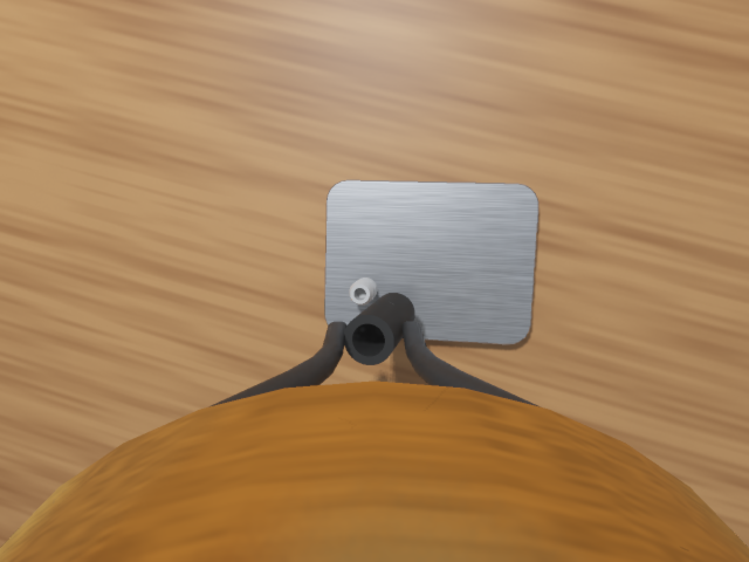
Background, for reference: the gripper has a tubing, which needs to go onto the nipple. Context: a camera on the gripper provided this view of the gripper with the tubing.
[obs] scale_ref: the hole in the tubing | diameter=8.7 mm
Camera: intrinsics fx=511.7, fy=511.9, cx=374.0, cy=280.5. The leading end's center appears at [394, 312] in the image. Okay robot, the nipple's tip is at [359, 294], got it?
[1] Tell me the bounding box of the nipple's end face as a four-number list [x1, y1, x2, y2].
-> [350, 284, 369, 303]
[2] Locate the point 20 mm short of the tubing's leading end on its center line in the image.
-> [380, 327]
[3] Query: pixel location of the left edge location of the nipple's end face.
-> [350, 293]
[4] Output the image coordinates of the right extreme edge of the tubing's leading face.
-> [415, 313]
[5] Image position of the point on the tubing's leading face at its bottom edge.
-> [394, 333]
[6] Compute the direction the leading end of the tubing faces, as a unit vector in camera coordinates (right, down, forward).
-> [0.23, -0.15, 0.96]
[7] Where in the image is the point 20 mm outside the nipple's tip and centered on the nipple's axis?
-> [348, 303]
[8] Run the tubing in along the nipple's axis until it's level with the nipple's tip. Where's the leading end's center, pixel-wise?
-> [395, 311]
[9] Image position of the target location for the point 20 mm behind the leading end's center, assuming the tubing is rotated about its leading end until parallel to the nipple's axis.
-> [388, 325]
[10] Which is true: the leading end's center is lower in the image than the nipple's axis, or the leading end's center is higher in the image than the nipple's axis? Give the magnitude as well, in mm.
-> 5.5 mm lower
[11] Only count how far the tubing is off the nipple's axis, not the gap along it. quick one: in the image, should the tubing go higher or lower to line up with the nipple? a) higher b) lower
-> a
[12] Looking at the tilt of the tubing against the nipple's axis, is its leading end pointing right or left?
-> right
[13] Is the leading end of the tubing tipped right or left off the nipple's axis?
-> right
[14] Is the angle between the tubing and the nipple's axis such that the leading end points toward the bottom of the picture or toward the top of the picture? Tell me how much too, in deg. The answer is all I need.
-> 2° up
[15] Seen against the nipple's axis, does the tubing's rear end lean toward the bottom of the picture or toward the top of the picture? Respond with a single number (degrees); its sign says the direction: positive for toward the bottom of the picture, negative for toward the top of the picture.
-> 2
